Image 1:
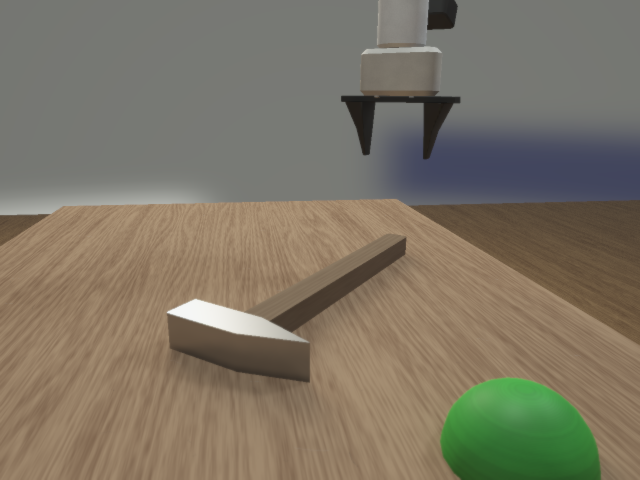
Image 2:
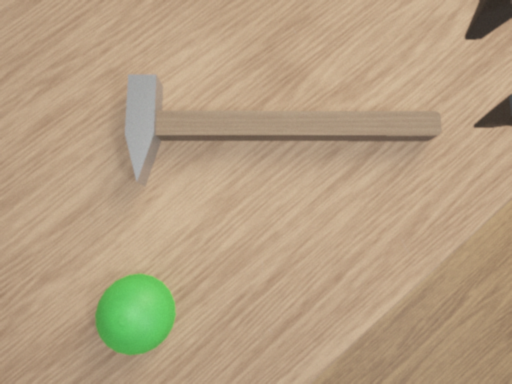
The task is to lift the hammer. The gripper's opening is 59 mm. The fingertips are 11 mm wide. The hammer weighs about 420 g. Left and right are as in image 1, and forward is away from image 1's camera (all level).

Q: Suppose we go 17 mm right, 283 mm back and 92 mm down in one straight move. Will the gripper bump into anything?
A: Yes
